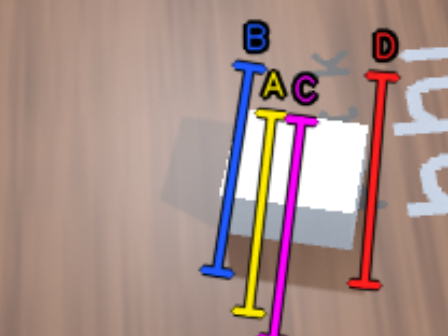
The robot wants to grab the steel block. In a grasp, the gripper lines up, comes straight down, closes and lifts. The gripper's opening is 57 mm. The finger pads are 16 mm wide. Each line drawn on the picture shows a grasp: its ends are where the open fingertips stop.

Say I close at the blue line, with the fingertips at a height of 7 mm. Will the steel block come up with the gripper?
Yes
